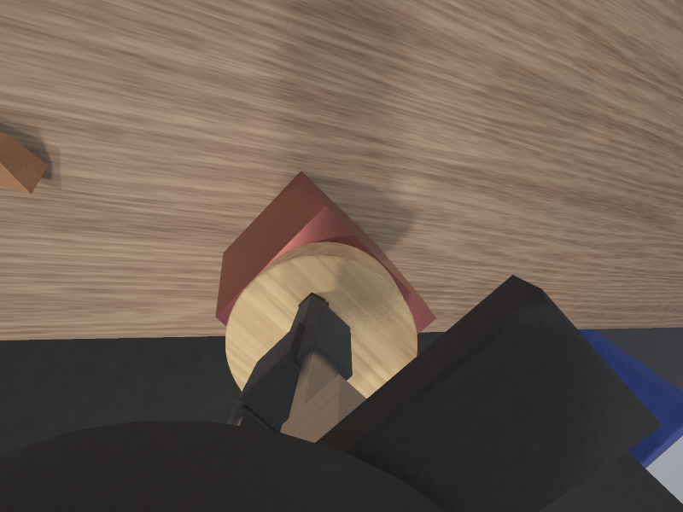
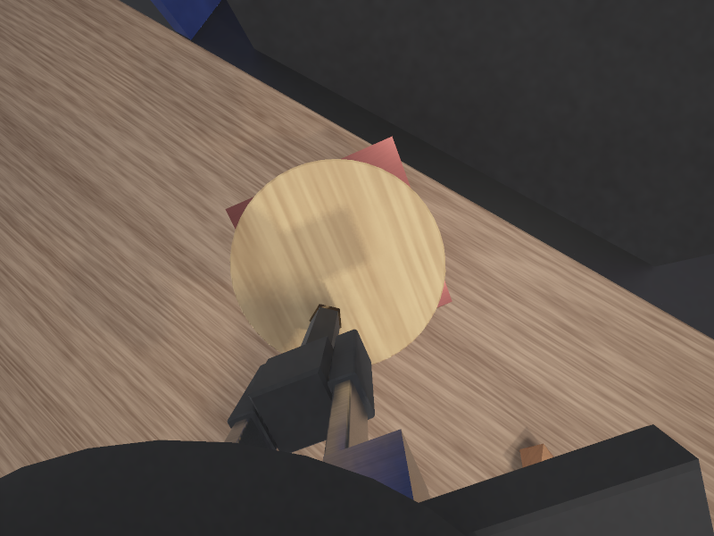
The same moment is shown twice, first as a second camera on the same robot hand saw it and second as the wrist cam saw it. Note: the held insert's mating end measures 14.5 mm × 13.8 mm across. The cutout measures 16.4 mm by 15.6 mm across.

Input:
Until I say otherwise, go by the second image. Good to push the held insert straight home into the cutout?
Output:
Yes. It's lined up and straight, so push it straight in.
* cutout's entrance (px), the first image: (314, 307)
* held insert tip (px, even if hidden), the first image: (314, 308)
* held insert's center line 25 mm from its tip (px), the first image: (308, 331)
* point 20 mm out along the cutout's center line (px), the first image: (310, 324)
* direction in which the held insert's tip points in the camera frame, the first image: [-0.01, -0.22, 0.98]
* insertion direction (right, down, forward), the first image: [0.00, -0.22, 0.98]
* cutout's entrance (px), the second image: (326, 319)
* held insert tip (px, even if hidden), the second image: (326, 320)
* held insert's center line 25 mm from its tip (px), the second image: (319, 343)
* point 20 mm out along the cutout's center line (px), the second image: (321, 336)
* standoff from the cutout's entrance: 1 mm
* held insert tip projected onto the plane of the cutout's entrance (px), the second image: (326, 319)
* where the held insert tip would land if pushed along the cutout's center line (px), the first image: (314, 307)
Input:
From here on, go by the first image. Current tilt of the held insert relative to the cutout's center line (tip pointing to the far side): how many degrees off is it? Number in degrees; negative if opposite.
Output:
0
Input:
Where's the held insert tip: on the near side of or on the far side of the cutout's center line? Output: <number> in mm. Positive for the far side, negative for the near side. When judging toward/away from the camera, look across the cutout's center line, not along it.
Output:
0
